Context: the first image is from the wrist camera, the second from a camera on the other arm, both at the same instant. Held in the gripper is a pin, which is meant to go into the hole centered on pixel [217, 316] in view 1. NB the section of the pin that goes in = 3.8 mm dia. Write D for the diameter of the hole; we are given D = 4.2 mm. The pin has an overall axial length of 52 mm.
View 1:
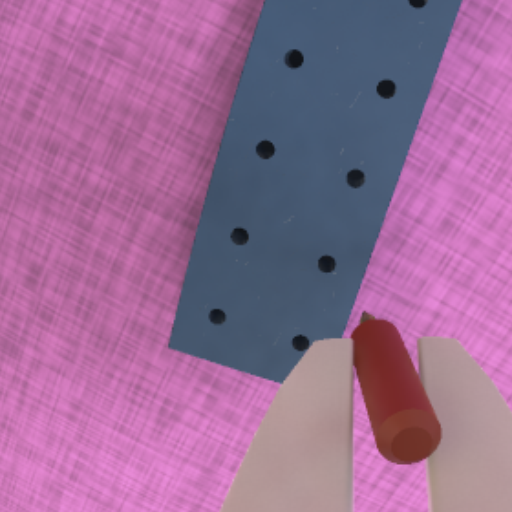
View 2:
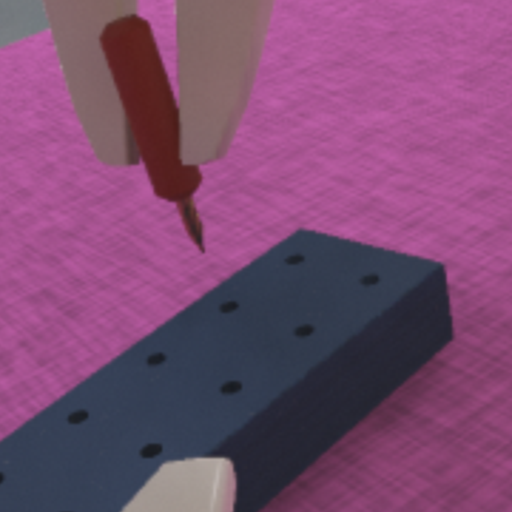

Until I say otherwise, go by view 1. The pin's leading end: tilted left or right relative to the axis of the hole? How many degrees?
8° left

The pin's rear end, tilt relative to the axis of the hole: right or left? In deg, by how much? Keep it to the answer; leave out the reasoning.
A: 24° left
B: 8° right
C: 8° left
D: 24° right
B

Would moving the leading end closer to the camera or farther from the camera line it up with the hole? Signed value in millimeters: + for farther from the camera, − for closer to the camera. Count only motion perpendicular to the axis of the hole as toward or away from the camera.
14.2

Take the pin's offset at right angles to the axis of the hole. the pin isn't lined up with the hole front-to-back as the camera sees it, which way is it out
forward, toward the camera

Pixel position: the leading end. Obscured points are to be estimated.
x=364, y=312

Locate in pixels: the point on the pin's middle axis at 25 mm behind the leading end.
x=382, y=363

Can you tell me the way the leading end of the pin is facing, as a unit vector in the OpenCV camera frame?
[-0.13, -0.35, 0.93]

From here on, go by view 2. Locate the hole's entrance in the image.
x=369, y=280

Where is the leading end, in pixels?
x=203, y=252

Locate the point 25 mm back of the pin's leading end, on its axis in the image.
x=164, y=145

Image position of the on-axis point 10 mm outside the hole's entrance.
x=362, y=237

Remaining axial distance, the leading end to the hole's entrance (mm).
7.5 mm

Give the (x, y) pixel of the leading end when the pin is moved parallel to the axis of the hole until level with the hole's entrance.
x=210, y=283

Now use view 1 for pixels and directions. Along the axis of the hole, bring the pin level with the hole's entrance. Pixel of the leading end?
x=364, y=300
